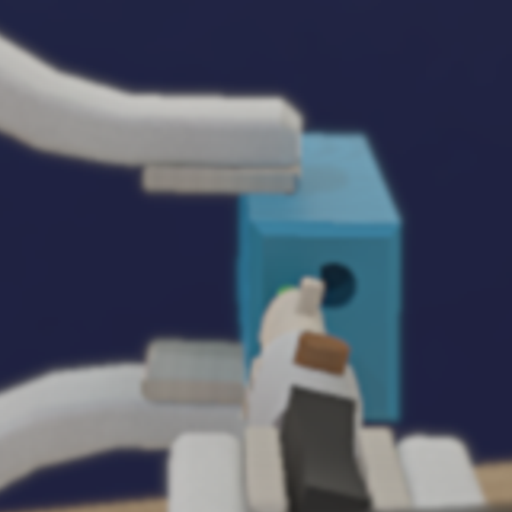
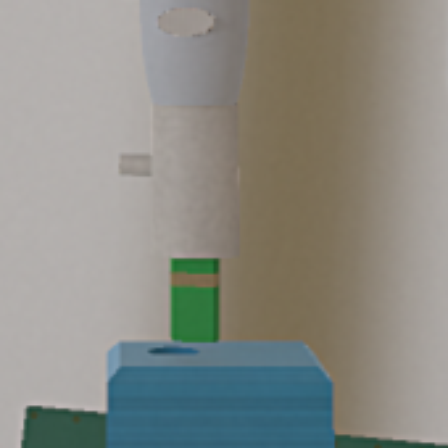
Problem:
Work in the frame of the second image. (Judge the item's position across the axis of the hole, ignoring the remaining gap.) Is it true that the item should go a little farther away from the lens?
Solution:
Yes

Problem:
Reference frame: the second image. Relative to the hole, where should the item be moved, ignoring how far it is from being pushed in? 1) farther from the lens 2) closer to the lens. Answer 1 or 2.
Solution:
1

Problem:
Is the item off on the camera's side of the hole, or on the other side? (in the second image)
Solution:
the camera's side

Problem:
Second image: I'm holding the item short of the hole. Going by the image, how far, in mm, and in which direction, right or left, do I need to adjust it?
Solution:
1.9 mm, left

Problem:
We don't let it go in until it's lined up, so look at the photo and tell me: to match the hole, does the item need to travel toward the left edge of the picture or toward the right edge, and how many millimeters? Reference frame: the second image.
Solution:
Toward the left edge, 1.9 mm

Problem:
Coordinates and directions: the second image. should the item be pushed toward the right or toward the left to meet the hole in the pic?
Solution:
toward the left
